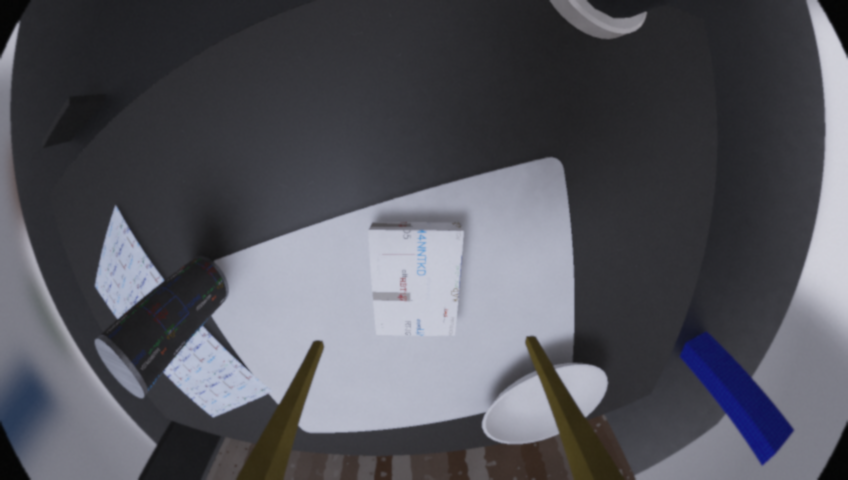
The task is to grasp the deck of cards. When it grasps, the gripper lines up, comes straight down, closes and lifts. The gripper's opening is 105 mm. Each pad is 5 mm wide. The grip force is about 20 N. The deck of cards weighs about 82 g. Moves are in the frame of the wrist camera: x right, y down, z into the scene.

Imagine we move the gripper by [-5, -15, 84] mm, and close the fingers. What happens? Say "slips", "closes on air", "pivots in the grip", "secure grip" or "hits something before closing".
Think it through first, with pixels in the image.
Open fingertips: [351, 289] and [484, 286]
Their height above the table: 5 mm
Way in: clear.
The fingers overlap it by 13 mm from their tips.
Width at the pads: 63 mm
Once gripped, the pads press on it head-on.
Weight: about 82 g
Center of mass: [415, 282], 8 mm horizontally from the middle of where it's gripped
The pads can hold that.
Answer: secure grip
